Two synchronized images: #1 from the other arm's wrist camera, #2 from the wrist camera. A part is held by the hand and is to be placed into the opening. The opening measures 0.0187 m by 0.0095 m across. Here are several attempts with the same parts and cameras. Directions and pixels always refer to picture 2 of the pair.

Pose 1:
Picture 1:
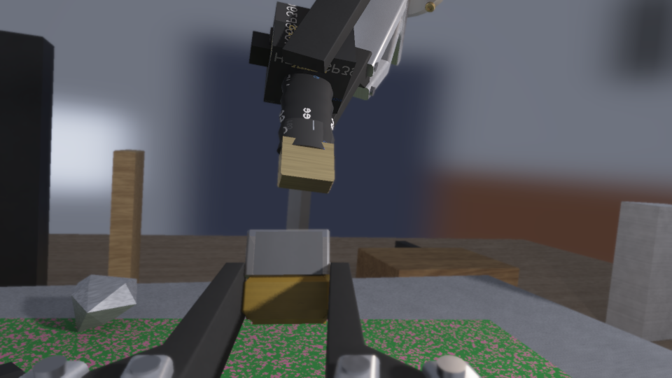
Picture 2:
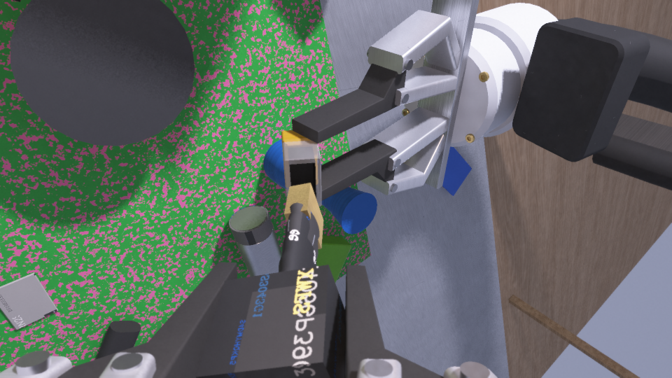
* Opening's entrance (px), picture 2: (303, 184)
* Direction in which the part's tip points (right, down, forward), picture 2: [0.02, -0.60, 0.80]

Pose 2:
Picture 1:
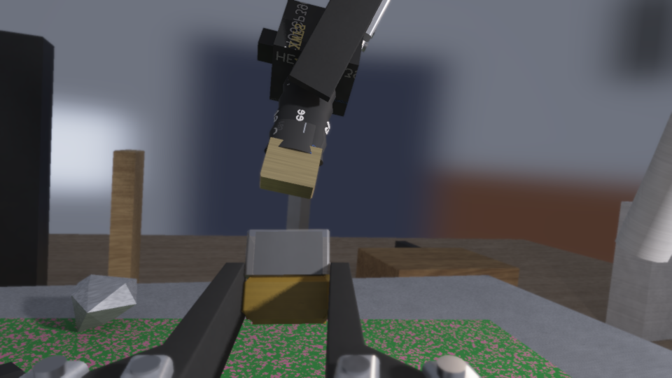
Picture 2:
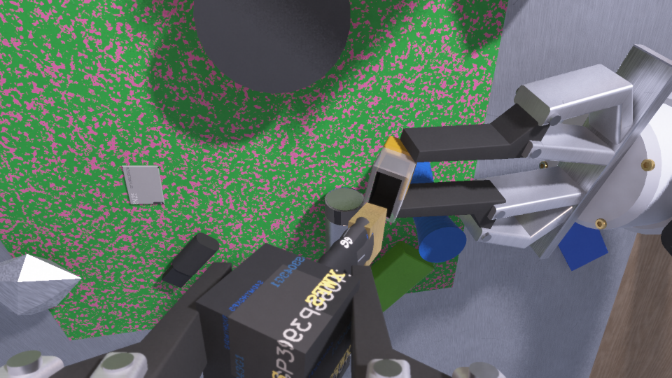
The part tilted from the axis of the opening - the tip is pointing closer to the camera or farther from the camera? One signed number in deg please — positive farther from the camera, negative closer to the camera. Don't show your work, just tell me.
8
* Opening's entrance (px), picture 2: (383, 195)
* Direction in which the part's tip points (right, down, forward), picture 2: [0.45, -0.40, 0.80]

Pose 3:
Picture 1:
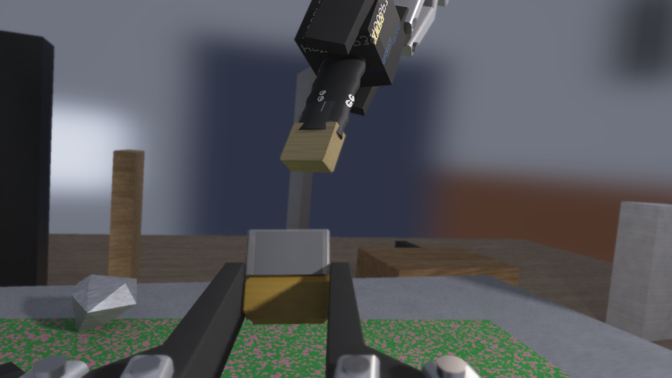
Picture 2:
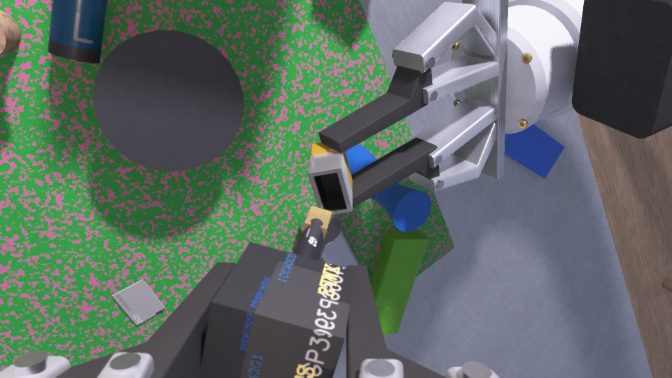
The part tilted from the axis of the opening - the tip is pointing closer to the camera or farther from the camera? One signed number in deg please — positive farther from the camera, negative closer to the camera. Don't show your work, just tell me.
16
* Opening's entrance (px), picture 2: (330, 193)
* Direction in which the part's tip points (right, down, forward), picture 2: [0.10, -0.35, 0.93]

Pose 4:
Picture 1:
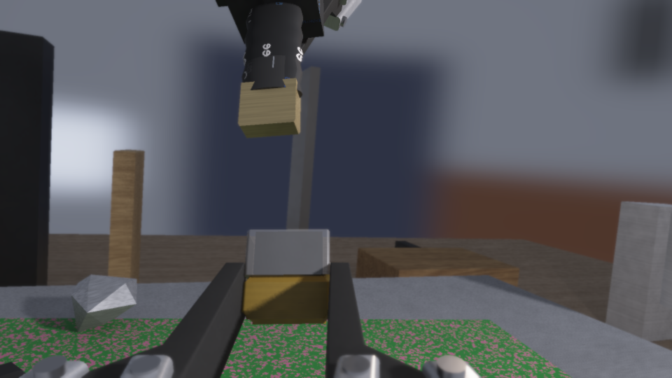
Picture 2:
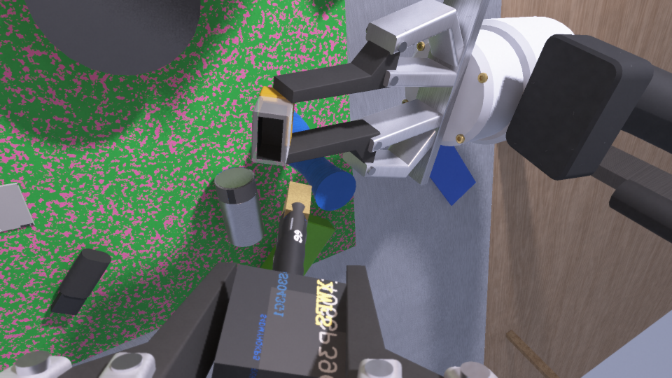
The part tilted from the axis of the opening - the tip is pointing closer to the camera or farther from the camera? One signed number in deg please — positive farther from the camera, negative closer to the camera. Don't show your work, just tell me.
0
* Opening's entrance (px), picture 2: (269, 139)
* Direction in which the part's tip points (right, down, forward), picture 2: [0.00, -0.61, 0.79]

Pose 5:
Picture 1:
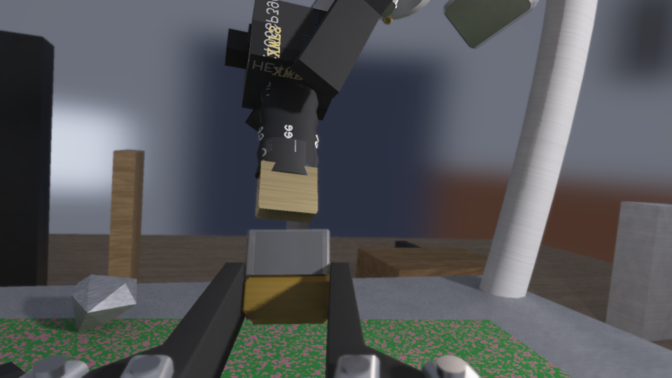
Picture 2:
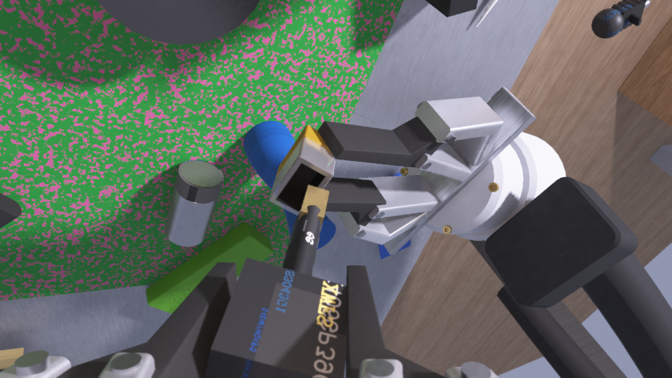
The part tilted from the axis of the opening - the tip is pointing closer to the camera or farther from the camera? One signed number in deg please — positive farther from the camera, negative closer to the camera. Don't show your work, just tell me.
0
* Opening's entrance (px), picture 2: (300, 188)
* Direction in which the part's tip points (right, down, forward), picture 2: [0.10, -0.57, 0.81]

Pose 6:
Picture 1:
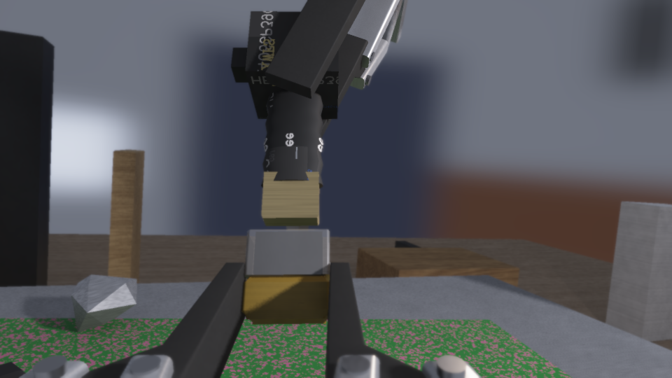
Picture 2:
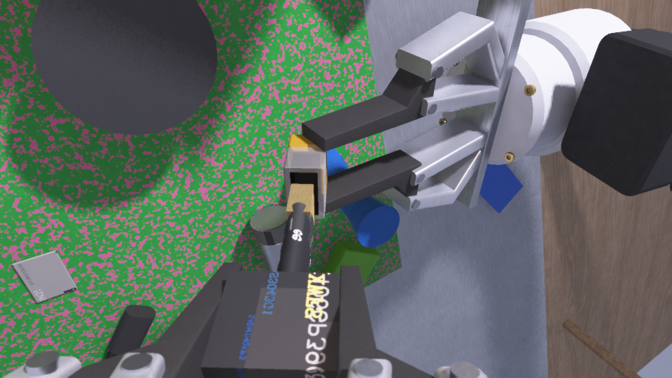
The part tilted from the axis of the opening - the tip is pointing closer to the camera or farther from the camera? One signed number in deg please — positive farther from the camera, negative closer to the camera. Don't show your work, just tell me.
0
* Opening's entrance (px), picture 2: (304, 194)
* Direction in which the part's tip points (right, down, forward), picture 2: [0.02, -0.60, 0.80]
